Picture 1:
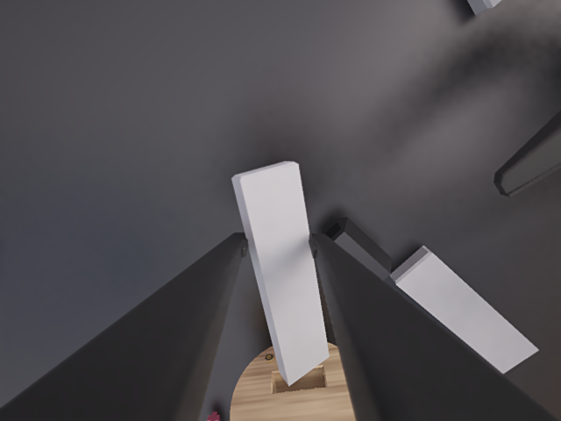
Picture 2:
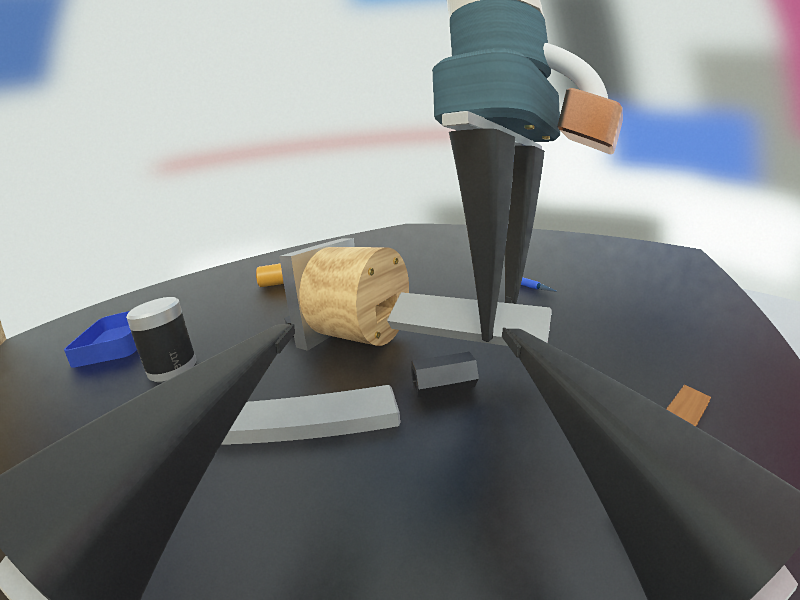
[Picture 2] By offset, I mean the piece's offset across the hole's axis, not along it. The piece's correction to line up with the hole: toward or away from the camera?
Away
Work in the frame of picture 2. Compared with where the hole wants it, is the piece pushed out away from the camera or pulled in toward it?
Pulled in
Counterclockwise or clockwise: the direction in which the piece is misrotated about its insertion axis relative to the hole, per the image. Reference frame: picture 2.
counterclockwise
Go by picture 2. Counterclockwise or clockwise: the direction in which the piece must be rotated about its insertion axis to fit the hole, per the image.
clockwise
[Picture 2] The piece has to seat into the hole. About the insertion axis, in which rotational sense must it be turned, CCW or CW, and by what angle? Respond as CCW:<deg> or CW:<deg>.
CW:31
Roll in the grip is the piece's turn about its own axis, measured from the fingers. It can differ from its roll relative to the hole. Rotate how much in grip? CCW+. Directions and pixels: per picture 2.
-31°
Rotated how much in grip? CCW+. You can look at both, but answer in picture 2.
+31°
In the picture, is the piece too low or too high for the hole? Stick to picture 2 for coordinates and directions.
It's too low in the picture.
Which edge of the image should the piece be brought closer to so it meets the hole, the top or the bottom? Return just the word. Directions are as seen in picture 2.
top
